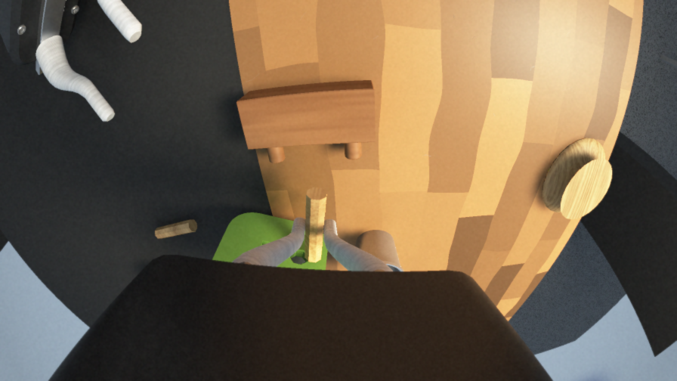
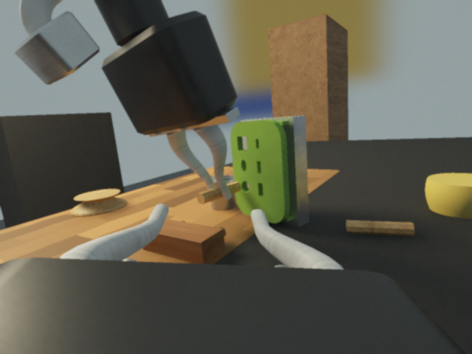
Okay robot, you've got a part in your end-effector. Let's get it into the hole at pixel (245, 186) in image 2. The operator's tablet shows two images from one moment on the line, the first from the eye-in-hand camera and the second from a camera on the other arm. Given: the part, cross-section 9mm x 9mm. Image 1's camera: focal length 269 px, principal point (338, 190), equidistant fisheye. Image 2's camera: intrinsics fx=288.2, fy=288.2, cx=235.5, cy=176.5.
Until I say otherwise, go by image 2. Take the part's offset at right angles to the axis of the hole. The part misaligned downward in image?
No
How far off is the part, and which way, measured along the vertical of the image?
2 mm toward the top
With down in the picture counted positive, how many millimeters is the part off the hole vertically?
-2 mm
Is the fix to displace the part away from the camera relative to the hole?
No
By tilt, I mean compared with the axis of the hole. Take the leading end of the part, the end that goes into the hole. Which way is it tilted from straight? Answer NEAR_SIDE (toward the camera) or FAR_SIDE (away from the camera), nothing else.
FAR_SIDE
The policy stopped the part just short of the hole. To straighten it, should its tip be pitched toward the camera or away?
Its tip should be pitched toward the camera.
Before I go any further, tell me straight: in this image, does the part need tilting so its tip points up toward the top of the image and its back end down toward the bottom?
No
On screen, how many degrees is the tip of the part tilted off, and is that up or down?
2.1°, up
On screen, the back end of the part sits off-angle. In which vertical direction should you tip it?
Up
